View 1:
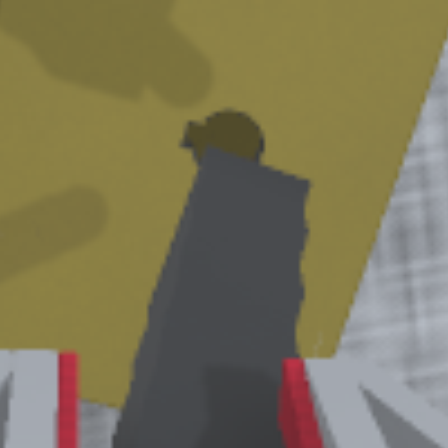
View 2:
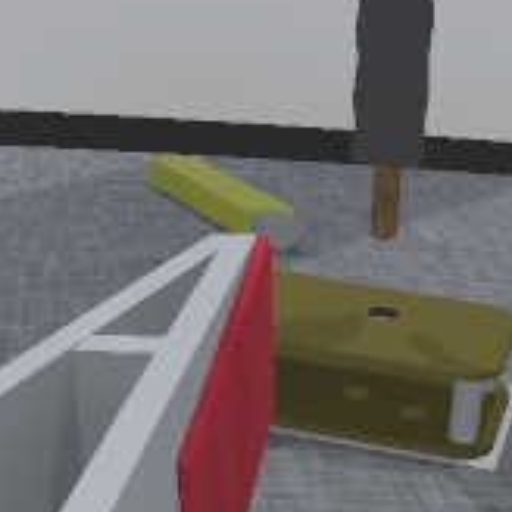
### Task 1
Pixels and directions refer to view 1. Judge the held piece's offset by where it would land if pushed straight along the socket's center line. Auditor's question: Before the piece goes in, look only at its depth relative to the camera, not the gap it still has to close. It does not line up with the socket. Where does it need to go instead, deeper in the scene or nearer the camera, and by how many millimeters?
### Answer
Deeper in the scene, 1.3 mm
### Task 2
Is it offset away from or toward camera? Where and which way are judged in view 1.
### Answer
Toward
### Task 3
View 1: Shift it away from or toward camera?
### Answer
Away
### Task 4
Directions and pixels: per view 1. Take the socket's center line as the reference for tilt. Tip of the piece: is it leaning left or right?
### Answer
Right.
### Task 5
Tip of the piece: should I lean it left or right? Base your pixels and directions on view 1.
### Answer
Left.
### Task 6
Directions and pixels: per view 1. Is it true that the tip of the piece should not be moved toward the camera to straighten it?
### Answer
No
